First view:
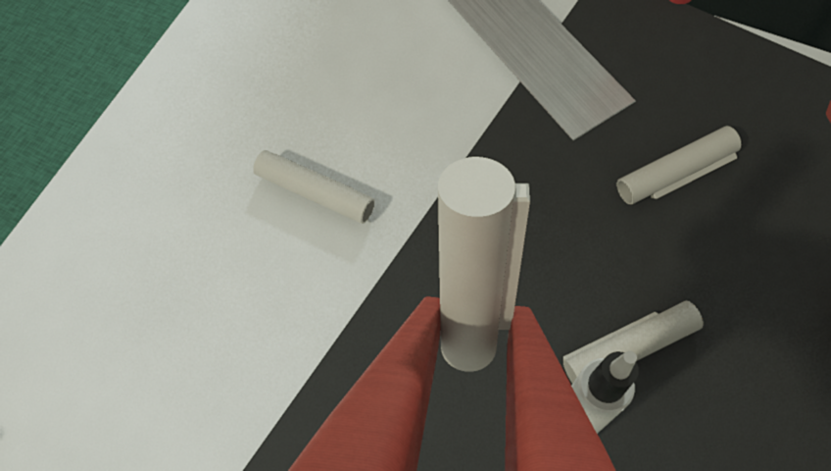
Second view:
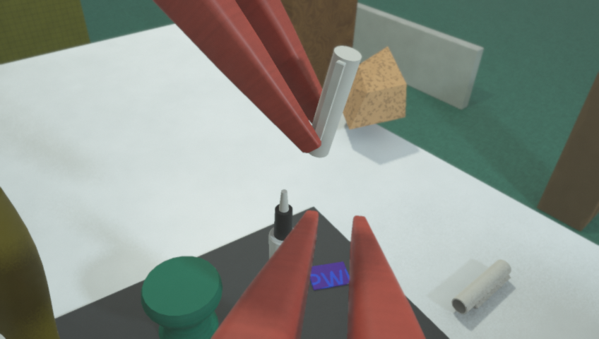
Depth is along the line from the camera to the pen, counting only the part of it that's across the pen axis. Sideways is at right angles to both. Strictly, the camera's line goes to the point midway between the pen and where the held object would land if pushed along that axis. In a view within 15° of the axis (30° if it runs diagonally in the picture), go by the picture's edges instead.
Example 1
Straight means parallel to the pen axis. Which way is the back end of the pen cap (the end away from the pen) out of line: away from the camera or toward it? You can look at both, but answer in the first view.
Away from the camera

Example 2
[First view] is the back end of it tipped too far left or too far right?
left

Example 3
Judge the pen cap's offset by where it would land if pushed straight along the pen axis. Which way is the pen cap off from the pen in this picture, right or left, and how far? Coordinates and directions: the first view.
Left, 31.0 mm
